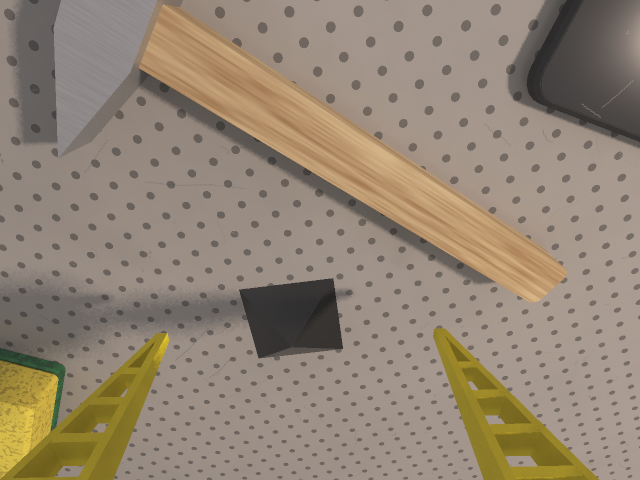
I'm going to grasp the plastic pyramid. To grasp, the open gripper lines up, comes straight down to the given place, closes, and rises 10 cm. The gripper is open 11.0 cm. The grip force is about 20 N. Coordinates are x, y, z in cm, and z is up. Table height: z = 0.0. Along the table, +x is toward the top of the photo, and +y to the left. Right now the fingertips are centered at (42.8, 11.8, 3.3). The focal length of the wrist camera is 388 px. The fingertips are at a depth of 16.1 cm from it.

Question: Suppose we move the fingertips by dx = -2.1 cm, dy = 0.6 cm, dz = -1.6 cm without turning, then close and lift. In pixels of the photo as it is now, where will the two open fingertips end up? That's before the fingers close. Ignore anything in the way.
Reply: (175, 347) and (406, 343)

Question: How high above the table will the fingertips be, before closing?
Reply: 1.7 cm

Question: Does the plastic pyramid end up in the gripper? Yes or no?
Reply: No

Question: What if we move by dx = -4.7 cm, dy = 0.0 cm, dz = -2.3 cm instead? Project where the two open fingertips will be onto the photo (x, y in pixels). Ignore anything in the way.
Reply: (199, 375) and (409, 371)

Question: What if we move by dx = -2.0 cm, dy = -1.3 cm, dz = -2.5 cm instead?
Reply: (218, 332) and (439, 328)

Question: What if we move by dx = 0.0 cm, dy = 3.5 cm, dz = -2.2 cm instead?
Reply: (108, 304) and (346, 301)

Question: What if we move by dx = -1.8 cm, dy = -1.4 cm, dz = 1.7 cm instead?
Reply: (198, 400) and (475, 394)
